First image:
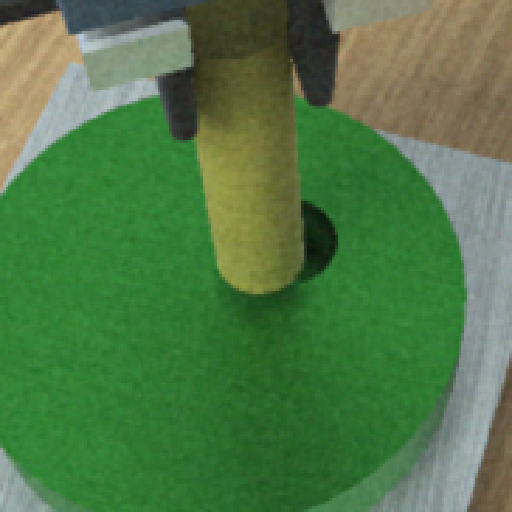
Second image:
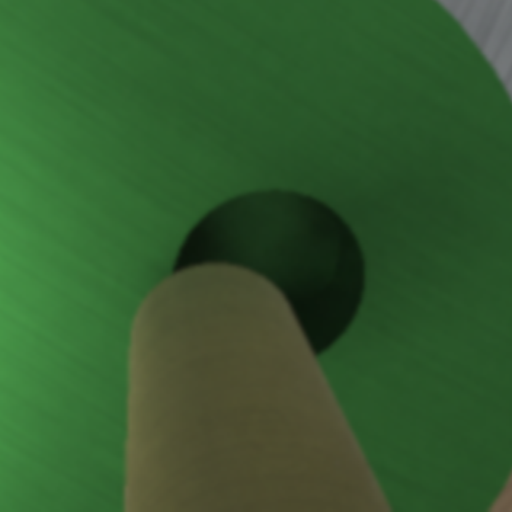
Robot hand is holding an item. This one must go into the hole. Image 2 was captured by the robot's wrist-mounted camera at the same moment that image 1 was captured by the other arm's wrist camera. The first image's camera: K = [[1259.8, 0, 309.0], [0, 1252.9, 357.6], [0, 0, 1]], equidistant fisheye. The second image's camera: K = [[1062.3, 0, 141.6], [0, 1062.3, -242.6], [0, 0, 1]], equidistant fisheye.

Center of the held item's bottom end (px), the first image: (260, 255)
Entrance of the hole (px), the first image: (285, 241)
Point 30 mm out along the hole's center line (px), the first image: (278, 164)
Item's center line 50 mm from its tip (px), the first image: (243, 117)
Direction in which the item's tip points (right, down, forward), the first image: [0.03, 0.45, 0.89]
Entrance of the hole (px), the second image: (269, 282)
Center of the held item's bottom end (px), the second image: (213, 340)
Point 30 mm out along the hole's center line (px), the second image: (306, 361)
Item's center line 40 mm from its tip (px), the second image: (245, 485)
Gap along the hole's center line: 6 mm
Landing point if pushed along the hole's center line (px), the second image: (210, 326)
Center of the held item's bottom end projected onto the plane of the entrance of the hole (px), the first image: (261, 268)
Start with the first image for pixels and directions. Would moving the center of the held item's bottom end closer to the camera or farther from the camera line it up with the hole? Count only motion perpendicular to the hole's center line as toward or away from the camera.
Farther
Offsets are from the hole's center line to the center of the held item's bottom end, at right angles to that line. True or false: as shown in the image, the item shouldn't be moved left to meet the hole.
True
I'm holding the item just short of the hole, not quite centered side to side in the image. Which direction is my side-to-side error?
Leftward.
